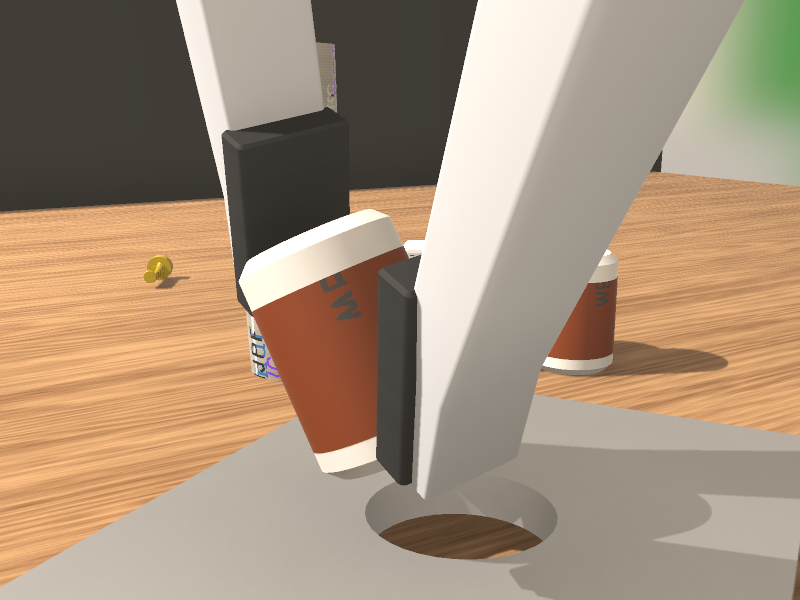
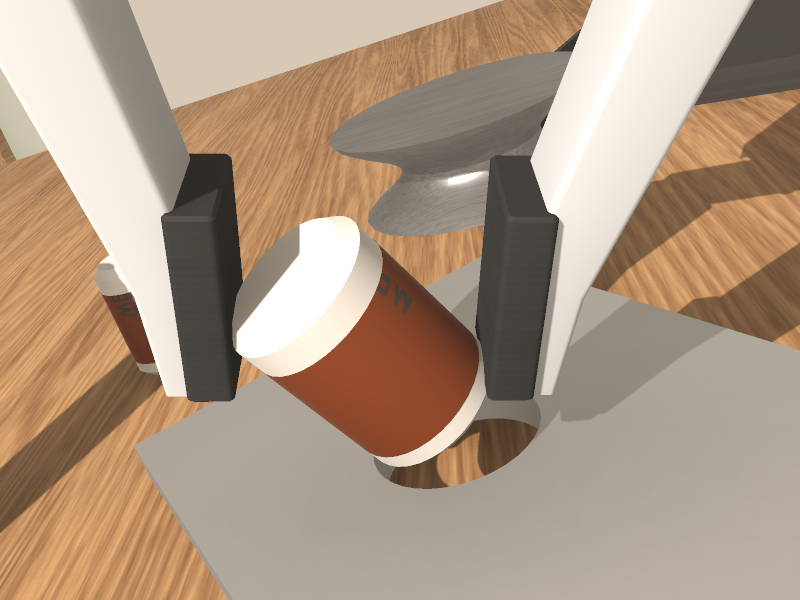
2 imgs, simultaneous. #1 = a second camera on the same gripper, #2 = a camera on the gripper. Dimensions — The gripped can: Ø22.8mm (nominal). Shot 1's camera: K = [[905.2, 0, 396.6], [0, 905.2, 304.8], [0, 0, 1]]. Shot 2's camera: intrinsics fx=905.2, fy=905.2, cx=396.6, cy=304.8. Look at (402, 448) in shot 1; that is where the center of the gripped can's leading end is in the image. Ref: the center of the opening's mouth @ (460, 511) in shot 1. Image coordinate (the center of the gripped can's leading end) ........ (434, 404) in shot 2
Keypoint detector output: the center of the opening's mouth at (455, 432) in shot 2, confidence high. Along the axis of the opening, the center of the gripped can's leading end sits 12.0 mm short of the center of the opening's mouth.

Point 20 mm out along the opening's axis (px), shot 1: (463, 382)
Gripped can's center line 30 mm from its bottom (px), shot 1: (315, 250)
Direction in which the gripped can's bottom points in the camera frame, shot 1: [0.40, 0.92, 0.03]
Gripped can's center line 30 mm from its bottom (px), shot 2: (294, 285)
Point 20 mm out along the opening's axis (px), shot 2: (419, 327)
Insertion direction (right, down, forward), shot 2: [0.31, 0.87, 0.39]
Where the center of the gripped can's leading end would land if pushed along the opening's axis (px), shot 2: (457, 469)
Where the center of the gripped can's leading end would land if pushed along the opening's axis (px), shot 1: (402, 528)

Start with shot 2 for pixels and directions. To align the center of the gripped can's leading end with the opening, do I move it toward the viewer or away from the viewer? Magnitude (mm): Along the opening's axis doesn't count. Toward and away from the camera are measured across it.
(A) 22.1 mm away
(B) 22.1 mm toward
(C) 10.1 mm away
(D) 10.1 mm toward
C

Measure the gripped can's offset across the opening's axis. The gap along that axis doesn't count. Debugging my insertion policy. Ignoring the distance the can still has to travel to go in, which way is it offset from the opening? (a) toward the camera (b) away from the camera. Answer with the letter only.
a

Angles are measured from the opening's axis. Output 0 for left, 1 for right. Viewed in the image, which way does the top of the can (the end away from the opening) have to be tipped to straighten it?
1

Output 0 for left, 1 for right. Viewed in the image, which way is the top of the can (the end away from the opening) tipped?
0

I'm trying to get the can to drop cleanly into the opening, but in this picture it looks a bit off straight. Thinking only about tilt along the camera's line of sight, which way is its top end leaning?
Toward the camera

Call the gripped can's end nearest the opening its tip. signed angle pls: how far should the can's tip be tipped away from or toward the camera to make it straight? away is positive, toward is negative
-12°
